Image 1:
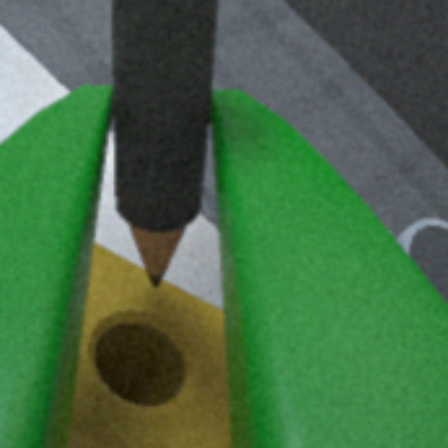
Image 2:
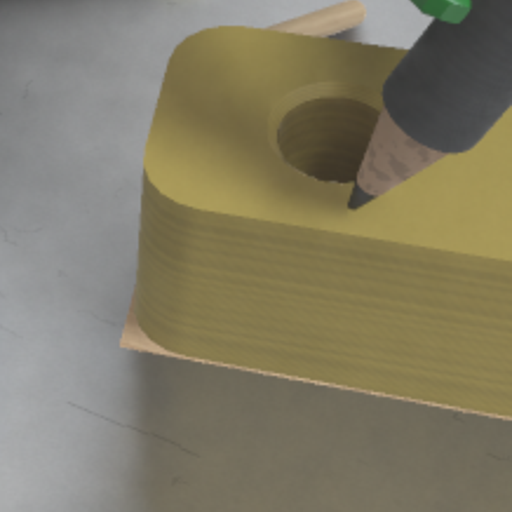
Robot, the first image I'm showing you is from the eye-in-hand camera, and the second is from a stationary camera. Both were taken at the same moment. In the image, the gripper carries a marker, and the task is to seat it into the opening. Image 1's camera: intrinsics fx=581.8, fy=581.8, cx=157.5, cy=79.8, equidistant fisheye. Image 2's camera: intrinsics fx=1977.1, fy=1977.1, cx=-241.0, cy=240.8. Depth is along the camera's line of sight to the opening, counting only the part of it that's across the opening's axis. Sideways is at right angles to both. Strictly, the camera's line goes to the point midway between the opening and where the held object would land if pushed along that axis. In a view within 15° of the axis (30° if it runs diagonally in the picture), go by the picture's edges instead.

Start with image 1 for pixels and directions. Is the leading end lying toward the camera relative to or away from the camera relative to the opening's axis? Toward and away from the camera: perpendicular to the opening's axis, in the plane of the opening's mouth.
Away
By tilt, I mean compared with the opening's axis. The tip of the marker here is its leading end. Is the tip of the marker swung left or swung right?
It's swung right.
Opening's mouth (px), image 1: [144, 358]
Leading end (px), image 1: [155, 285]
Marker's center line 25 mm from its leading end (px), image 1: [158, 204]
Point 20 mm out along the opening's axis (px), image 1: [185, 309]
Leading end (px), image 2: [351, 206]
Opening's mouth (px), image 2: [338, 131]
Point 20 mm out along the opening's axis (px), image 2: [352, 49]
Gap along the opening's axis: 1.8 mm
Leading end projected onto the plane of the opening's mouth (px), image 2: [350, 213]
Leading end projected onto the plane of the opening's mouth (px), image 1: [152, 289]
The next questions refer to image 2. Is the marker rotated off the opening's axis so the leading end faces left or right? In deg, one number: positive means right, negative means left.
-21
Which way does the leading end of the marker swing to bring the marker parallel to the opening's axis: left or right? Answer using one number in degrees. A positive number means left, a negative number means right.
-21
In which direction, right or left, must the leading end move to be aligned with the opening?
Left
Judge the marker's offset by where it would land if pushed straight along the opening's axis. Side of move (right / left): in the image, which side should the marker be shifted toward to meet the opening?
Left
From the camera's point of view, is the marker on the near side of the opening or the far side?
The near side.
